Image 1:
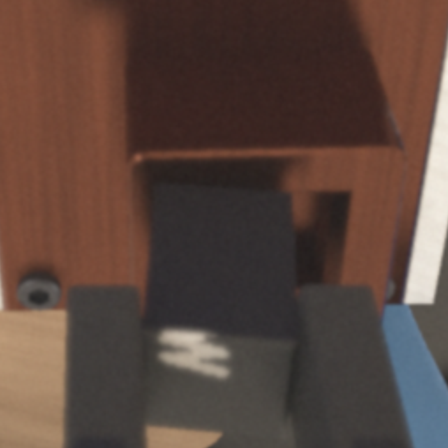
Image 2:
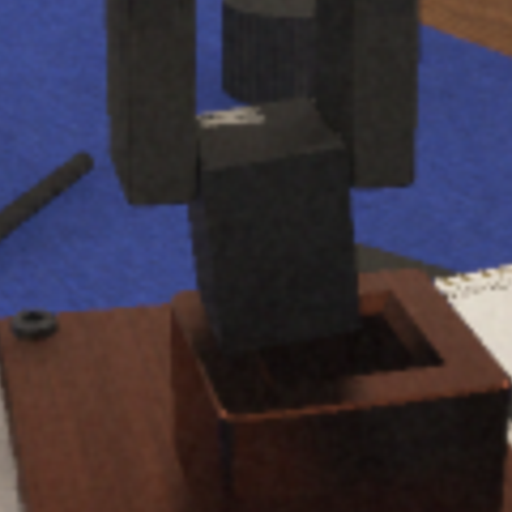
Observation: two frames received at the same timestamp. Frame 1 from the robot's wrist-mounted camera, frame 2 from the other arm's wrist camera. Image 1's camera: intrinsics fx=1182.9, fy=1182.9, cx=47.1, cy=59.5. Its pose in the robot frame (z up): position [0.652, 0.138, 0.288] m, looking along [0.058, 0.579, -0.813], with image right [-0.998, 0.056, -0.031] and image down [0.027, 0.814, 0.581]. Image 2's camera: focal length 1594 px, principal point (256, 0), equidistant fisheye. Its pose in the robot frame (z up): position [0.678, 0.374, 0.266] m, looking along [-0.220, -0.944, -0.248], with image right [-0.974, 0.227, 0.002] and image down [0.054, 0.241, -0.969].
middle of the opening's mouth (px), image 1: (261, 253)
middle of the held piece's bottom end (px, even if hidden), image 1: (219, 233)
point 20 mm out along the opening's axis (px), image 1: (285, 400)
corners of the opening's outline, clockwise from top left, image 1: (194, 204), (335, 201), (324, 299), (192, 301)
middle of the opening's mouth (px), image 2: (333, 335)
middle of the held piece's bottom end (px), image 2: (277, 314)
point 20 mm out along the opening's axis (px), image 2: (336, 152)
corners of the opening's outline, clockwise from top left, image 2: (245, 312), (381, 298), (426, 359), (279, 376)
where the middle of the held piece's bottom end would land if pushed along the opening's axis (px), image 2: (277, 322)
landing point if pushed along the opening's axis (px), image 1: (219, 226)

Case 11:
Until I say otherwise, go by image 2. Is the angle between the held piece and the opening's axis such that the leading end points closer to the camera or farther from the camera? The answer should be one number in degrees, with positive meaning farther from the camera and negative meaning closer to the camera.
3

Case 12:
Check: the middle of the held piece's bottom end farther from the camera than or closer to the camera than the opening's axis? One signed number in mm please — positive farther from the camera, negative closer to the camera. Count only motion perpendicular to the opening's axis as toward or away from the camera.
3

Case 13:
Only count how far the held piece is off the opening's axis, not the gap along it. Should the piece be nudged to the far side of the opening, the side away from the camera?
No

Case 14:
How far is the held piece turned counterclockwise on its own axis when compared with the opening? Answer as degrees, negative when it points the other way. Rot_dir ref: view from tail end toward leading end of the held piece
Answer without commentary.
-1

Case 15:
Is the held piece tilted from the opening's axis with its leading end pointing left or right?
right

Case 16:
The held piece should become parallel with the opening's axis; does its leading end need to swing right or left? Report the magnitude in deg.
left, 6 deg

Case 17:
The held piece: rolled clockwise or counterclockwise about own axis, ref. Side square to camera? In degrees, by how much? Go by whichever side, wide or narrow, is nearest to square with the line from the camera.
counterclockwise, 10 deg

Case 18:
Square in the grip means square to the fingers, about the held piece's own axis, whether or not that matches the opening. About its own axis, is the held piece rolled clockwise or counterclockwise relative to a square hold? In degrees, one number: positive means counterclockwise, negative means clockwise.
0

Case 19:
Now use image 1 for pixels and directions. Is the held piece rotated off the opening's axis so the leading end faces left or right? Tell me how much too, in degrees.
right, 6 deg
